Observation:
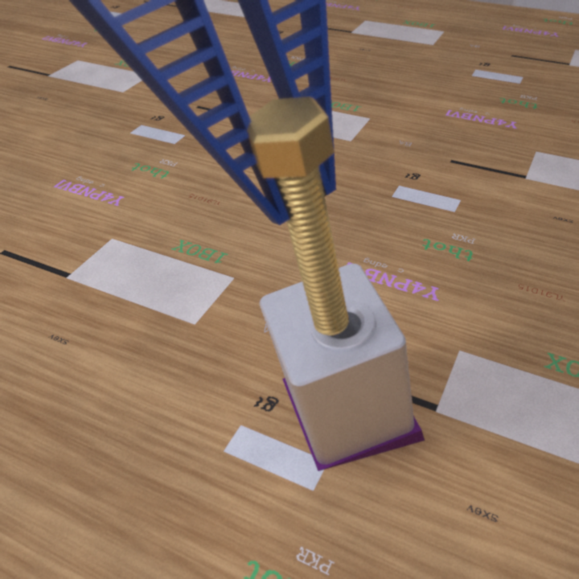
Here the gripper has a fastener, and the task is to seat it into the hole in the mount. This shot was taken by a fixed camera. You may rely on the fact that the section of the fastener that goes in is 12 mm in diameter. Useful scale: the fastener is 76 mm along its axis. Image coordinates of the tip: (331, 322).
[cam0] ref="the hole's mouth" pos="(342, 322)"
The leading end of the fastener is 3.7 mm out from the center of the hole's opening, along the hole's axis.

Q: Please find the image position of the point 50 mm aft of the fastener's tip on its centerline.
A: (303, 202)
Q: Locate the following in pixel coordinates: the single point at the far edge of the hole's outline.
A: (339, 309)
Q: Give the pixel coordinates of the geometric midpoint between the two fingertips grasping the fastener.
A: (304, 206)
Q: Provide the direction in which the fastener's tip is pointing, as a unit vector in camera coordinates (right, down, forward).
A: [0.20, 0.68, 0.70]
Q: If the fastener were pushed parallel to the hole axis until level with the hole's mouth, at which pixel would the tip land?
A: (333, 329)
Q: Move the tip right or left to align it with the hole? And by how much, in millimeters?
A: right, 3.6 mm
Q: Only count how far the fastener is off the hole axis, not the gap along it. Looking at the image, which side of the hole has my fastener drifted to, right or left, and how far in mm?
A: Left, 3.6 mm
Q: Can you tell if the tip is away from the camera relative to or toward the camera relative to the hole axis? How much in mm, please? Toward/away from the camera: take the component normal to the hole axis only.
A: toward, 2.2 mm
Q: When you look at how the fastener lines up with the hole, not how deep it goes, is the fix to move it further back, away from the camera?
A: Yes
